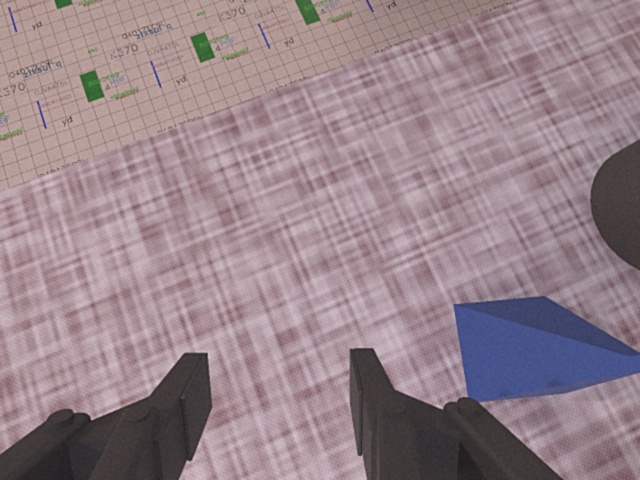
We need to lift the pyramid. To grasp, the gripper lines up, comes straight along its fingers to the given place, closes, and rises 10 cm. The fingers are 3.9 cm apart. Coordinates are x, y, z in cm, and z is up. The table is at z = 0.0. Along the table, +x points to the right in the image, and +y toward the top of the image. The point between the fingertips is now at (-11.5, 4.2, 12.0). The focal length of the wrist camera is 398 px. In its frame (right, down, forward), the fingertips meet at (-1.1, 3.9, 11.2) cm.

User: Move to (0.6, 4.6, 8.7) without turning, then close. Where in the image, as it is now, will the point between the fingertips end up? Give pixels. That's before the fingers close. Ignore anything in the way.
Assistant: (615, 354)

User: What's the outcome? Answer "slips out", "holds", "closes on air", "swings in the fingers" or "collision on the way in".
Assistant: holds
